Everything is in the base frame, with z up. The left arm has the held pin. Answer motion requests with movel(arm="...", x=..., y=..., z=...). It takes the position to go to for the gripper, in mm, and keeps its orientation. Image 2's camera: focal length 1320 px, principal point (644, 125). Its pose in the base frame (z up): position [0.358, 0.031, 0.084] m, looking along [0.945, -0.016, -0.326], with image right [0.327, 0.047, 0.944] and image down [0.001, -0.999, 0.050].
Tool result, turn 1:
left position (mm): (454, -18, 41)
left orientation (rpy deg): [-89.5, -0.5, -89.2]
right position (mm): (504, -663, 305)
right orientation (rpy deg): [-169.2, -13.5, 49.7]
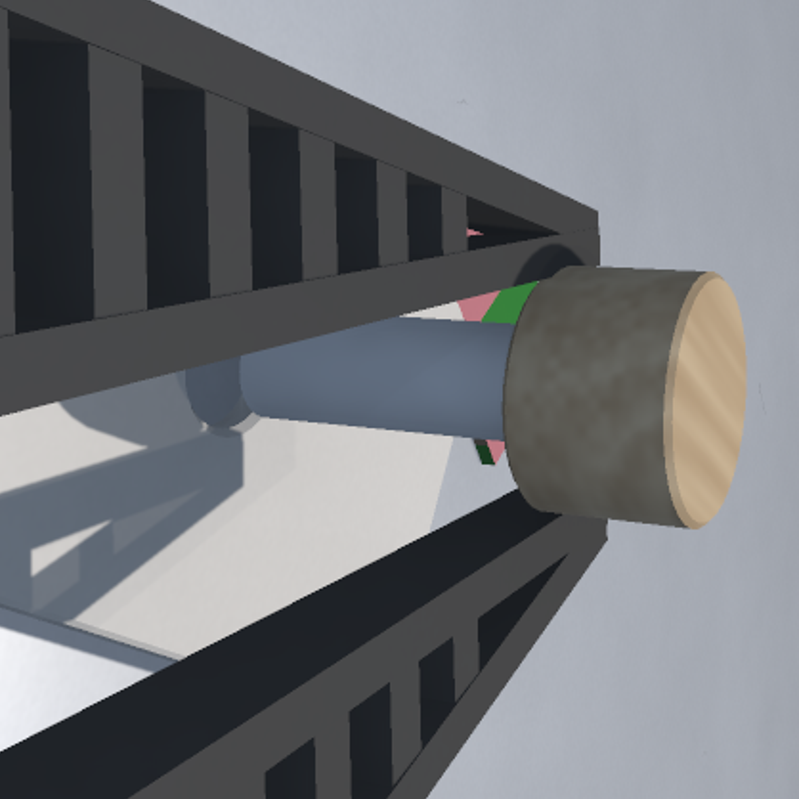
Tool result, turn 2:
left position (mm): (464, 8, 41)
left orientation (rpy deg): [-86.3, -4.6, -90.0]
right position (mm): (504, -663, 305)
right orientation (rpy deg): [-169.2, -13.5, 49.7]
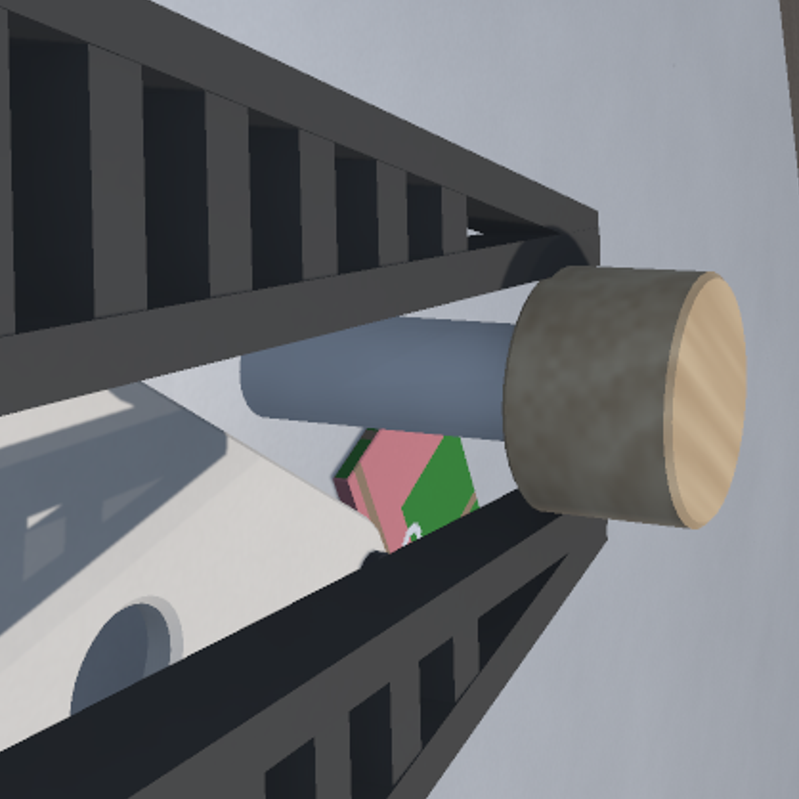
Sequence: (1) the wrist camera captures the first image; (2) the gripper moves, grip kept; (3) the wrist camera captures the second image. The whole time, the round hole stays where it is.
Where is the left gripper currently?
(464, 8, 41)
